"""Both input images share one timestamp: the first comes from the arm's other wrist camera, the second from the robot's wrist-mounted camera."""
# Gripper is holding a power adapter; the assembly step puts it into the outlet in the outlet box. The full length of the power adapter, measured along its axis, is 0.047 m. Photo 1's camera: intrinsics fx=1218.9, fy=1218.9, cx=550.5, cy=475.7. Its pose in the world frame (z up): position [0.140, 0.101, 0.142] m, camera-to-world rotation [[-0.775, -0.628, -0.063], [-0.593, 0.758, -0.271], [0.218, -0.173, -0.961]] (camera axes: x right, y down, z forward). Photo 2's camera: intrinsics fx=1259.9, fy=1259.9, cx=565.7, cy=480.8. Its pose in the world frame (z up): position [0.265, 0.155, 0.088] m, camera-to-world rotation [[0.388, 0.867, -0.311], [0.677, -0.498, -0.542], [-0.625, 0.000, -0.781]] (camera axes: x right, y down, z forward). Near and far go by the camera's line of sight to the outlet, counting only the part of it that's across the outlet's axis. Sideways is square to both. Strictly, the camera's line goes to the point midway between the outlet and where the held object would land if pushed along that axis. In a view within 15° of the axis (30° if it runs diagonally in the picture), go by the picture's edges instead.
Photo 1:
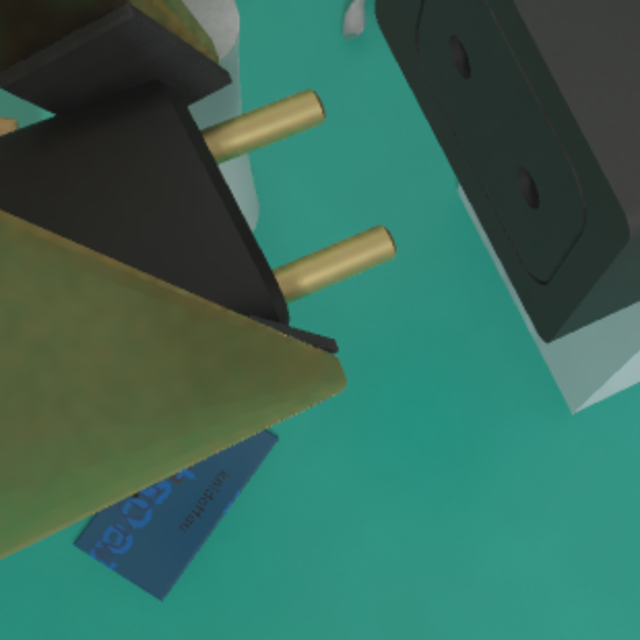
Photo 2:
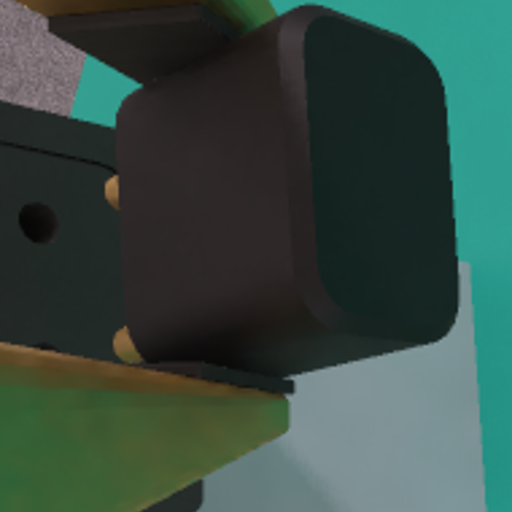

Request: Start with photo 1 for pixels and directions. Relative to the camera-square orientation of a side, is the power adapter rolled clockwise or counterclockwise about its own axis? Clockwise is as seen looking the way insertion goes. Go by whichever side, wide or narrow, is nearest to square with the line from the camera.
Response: Counterclockwise

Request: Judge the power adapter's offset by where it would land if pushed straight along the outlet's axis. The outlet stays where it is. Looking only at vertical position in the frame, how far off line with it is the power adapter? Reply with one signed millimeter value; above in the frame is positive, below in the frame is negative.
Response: +0.6 mm

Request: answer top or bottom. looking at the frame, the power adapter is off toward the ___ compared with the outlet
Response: top

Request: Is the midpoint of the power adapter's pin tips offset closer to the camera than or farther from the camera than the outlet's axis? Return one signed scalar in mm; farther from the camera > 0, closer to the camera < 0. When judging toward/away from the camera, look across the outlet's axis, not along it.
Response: 0.2
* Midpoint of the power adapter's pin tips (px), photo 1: (354, 172)
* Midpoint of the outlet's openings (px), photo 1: (493, 122)
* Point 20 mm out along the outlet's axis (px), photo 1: (350, 179)
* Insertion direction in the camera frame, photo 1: [0.86, -0.43, 0.27]
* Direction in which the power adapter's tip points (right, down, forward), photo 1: [0.86, -0.43, 0.27]
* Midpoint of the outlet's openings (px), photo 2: (42, 293)
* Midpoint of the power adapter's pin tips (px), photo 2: (122, 270)
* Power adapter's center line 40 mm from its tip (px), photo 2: (337, 192)
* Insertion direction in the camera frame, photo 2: [-0.78, 0.09, 0.62]
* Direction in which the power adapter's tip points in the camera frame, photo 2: [-0.78, 0.10, 0.62]
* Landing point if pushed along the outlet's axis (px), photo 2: (42, 298)
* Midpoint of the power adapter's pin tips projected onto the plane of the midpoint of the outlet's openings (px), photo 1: (491, 117)
